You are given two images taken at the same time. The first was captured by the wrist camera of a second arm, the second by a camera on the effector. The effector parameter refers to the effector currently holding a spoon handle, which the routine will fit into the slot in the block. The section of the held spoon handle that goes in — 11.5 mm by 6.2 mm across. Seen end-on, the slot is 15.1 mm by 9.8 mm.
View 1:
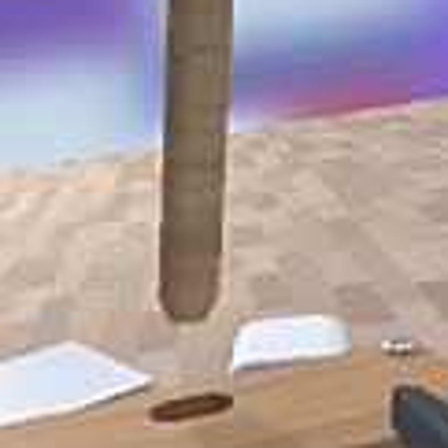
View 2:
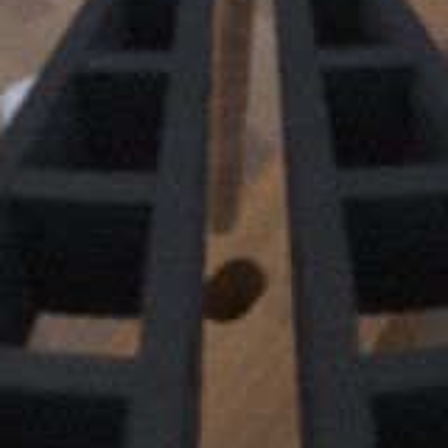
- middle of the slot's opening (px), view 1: (191, 407)
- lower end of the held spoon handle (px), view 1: (188, 320)
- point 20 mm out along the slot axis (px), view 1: (174, 298)
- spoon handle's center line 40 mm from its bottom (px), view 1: (197, 76)
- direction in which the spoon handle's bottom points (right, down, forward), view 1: [-0.01, 0.95, 0.31]
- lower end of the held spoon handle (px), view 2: (220, 223)
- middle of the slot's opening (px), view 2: (232, 289)
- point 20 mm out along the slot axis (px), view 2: (227, 218)
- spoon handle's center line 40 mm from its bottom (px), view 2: (232, 8)
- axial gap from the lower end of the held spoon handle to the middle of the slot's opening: 15 mm
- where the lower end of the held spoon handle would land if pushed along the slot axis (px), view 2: (224, 273)
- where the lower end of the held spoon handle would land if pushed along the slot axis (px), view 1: (199, 398)
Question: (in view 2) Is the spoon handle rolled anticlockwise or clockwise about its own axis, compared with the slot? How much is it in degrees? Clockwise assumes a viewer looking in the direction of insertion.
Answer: anticlockwise, 26 deg
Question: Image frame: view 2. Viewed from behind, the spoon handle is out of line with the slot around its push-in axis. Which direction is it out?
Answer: Counterclockwise
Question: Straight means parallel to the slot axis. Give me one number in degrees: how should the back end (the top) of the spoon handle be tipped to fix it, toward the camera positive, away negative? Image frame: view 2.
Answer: +9°
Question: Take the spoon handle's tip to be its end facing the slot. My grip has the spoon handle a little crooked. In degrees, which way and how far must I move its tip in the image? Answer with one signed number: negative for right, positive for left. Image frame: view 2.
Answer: -6°
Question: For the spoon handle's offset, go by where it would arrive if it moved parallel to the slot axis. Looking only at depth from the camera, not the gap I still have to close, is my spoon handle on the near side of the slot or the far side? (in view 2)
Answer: It's on the far side.
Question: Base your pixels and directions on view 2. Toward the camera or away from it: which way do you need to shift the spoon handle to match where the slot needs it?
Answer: Toward
